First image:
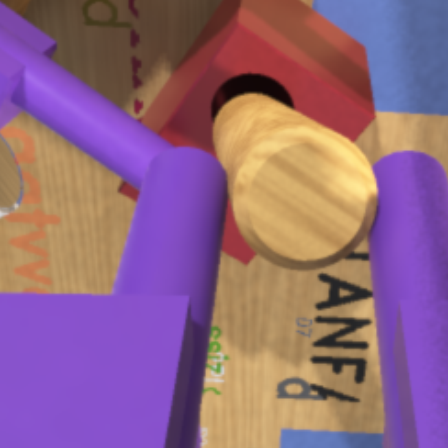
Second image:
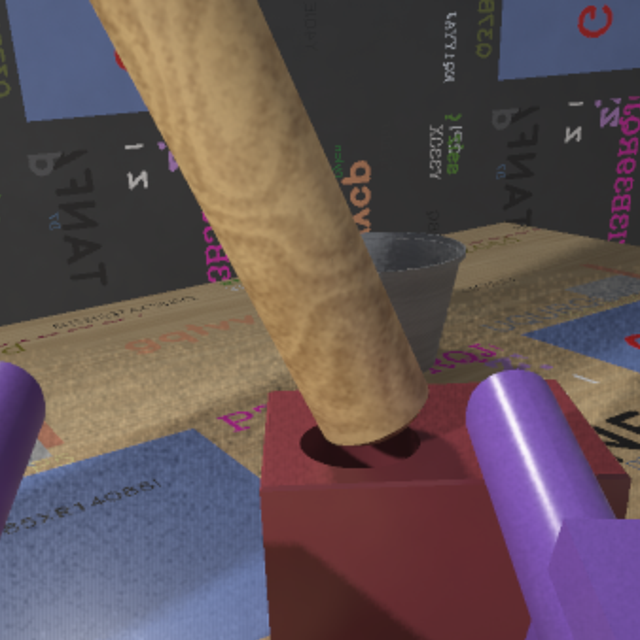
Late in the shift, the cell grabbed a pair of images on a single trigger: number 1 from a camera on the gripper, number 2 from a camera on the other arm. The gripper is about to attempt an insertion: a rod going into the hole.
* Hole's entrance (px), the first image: (252, 112)
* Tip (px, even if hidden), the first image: (252, 134)
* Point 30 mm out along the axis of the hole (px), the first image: (245, 171)
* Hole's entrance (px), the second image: (359, 441)
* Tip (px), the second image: (378, 417)
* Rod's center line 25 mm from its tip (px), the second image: (321, 301)
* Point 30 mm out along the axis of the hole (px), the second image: (357, 277)
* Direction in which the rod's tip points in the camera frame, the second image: [0.45, 0.75, 0.48]
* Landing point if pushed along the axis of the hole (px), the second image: (378, 434)
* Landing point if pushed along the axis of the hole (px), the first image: (253, 127)

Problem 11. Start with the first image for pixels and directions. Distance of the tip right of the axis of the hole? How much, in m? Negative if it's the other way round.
+0.001

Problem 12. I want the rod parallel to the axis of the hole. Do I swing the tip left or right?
Right

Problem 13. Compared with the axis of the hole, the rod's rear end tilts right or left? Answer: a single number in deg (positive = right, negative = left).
+5

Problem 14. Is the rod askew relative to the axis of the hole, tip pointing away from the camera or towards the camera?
Away

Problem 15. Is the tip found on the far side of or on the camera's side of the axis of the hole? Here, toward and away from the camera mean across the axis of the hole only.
Far side

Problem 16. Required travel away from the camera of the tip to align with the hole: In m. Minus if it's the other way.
-0.004

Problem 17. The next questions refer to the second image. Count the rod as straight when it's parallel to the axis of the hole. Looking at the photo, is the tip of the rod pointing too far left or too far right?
It's pointing too far right.

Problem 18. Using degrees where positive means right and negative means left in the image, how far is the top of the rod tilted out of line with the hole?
-22°
